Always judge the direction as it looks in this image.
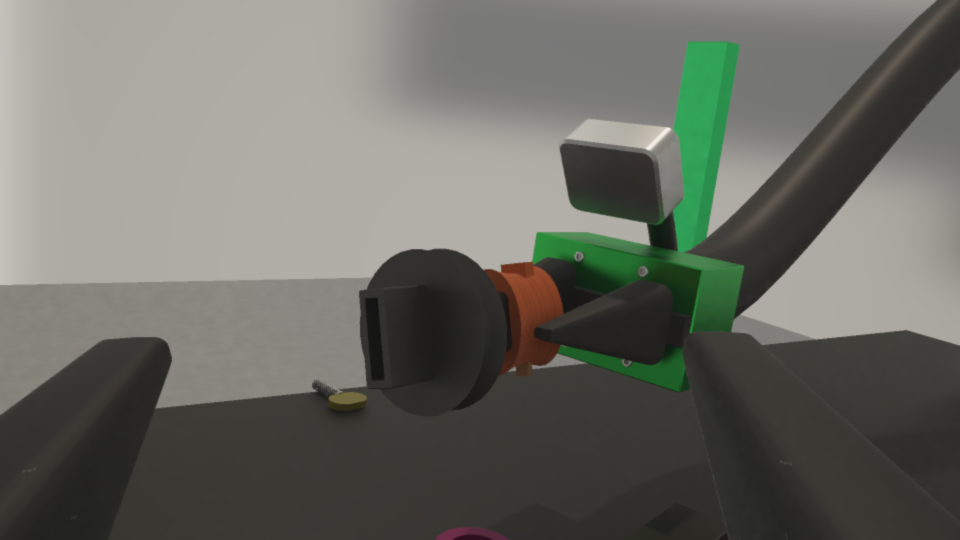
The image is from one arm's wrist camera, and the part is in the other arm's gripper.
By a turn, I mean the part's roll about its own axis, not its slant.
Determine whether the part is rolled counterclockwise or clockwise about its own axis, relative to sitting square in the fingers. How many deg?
counterclockwise, 16.9°
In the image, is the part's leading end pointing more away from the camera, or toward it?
toward
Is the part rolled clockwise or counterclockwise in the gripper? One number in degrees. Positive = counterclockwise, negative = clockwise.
16.9
